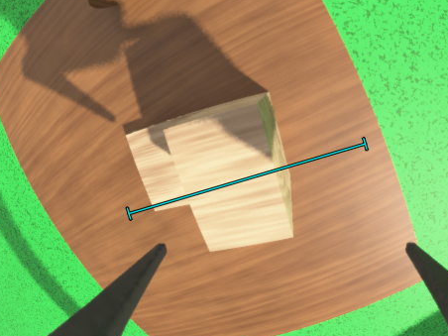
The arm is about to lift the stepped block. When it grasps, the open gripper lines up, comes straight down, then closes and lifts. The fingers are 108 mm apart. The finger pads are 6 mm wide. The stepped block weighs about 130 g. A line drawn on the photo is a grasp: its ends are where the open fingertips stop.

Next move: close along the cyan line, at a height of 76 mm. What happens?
The fingers miss it, and close on air.
